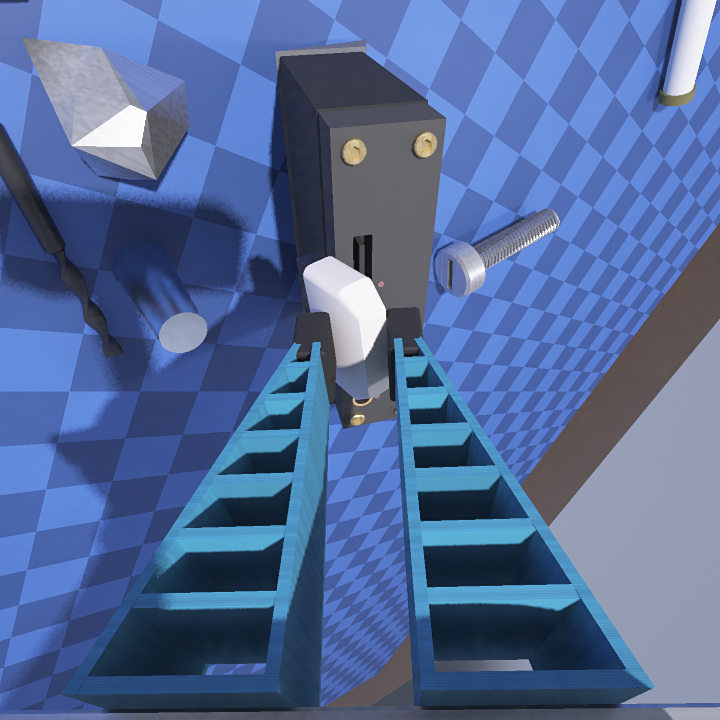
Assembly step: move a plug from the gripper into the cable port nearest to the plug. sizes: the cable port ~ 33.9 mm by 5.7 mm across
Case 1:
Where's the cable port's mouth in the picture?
(362, 286)
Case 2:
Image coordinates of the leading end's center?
(314, 308)
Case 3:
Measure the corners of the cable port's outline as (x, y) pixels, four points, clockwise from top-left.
(352, 236), (372, 234), (371, 328), (354, 331)
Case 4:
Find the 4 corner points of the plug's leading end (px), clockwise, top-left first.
(295, 258), (312, 251), (331, 350), (316, 357)
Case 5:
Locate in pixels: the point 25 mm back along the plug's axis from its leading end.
(368, 348)
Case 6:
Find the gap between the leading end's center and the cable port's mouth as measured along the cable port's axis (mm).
9 mm
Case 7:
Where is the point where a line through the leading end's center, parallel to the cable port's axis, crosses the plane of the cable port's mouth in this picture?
(309, 291)
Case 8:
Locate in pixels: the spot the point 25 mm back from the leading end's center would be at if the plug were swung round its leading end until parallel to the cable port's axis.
(334, 367)
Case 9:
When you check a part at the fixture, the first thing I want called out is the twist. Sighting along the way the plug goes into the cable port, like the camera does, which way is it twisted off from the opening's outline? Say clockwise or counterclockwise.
counterclockwise
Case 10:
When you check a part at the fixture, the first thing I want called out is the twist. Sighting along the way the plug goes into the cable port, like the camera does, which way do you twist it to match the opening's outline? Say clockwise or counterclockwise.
clockwise
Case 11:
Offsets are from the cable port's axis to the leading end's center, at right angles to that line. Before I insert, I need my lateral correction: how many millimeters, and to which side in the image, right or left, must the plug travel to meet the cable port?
15 mm, right
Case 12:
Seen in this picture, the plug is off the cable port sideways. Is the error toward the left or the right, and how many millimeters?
Toward the left, 15 mm
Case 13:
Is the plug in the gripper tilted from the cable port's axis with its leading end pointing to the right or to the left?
left
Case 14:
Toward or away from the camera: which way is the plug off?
Toward the camera
